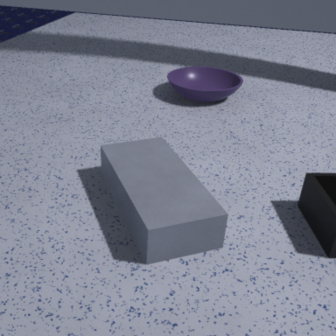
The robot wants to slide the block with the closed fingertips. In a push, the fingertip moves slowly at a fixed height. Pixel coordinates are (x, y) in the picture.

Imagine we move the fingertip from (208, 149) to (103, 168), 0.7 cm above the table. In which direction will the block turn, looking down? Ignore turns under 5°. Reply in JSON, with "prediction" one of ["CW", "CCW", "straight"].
{"prediction": "CCW"}
